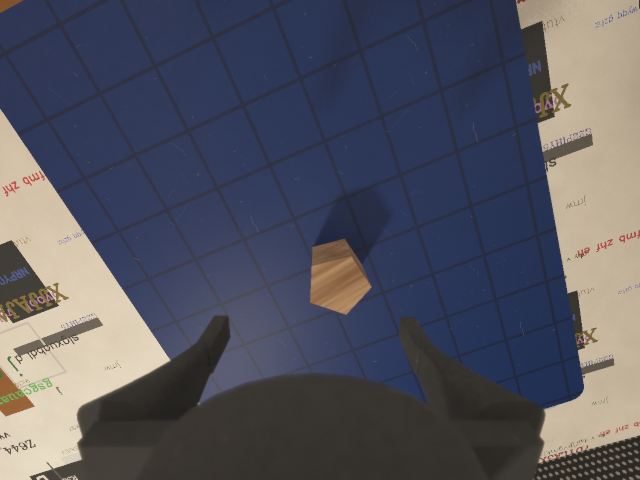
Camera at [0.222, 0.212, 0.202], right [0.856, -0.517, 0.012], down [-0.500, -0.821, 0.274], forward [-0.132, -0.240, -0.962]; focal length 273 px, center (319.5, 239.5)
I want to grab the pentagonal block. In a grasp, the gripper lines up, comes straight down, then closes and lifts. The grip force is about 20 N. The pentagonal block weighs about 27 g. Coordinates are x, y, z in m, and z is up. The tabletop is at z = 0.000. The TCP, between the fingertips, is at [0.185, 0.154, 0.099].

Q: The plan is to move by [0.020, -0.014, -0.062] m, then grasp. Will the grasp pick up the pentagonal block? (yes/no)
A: yes

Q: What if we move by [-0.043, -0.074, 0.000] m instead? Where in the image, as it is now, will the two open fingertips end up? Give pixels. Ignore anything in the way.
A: [247, 471] and [389, 471]

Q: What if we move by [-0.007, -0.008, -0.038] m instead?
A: [249, 303] and [376, 304]
